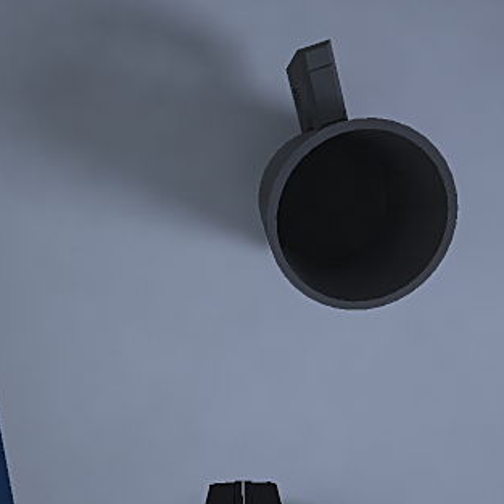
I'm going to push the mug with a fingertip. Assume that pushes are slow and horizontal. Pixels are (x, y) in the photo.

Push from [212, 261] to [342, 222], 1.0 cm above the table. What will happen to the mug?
It slides, and turns counterclockwise by about 35° (seen from above).

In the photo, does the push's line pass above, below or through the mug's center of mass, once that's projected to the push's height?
Below it

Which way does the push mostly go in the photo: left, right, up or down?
right
